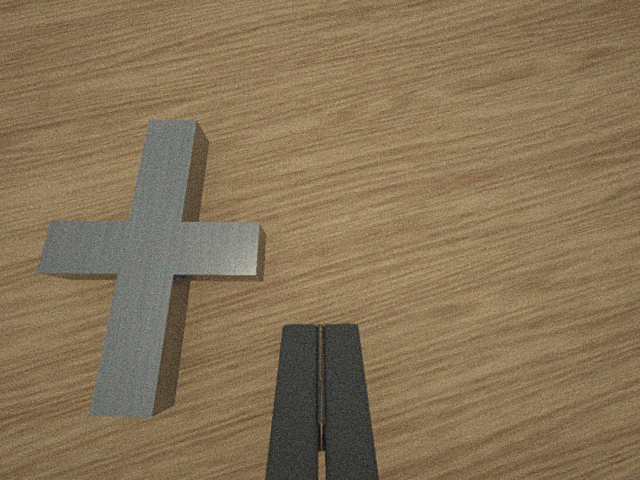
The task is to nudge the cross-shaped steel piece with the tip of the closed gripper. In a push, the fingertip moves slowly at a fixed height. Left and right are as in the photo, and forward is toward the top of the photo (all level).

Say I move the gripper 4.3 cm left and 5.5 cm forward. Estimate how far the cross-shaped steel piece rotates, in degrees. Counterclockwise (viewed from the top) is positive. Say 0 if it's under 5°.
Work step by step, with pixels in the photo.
The push goes from (320, 339) to (222, 206).
In the photo, it goes mostly up.
The center of mass is at (160, 252). Projected to the push's height, it's at (156, 250).
The push's line passes right of the center of mass.
Pushing up, right of the center of mass, turns it counterclockwise.
Answer: 35

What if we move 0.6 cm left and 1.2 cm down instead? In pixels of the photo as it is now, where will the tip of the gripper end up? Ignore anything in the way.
(307, 338)

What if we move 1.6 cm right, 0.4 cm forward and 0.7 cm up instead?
(364, 329)
